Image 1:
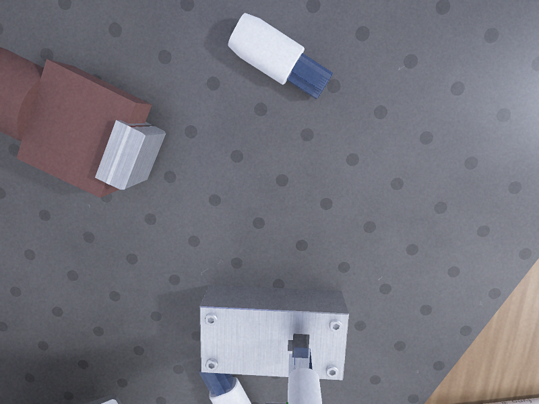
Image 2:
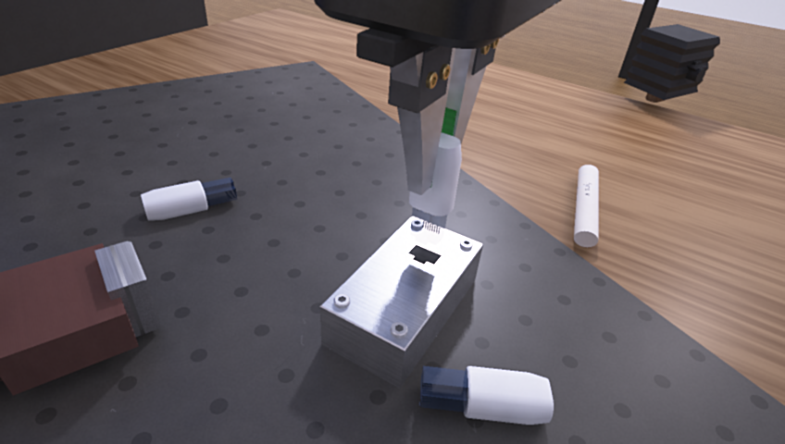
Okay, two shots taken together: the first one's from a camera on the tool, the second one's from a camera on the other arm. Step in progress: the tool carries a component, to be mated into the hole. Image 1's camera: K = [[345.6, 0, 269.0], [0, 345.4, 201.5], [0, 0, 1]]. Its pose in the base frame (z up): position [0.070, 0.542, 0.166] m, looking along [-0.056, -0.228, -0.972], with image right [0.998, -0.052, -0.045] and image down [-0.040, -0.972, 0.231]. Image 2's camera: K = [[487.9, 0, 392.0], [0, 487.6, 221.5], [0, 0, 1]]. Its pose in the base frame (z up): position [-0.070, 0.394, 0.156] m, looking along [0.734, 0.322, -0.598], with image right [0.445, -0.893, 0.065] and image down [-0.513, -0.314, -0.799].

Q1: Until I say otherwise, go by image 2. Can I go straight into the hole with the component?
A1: Yes. It's lined up and straight, so guide it straight in.
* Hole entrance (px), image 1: (300, 346)
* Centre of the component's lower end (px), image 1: (301, 359)
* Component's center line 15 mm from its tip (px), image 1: (303, 385)
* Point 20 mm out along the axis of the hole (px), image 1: (303, 378)
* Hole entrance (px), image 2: (424, 254)
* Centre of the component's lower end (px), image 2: (426, 236)
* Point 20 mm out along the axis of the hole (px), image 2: (430, 214)
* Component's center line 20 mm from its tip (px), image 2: (432, 194)
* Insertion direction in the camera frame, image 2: [-0.07, 0.80, 0.60]
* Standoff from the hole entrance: 9.1 mm
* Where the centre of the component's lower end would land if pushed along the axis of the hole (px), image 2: (424, 254)
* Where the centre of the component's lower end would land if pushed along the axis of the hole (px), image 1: (300, 345)
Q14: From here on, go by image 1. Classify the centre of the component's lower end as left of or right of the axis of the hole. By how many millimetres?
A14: 0.0 mm
